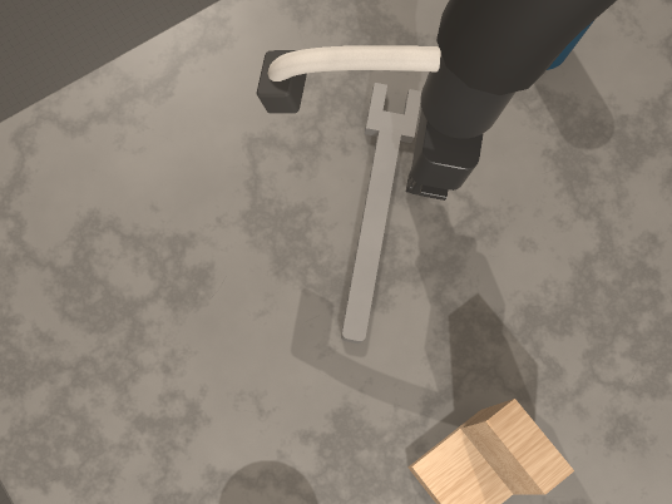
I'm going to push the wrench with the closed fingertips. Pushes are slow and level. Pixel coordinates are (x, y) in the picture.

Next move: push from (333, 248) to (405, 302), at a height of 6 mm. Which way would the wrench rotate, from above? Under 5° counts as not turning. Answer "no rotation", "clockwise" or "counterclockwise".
counterclockwise
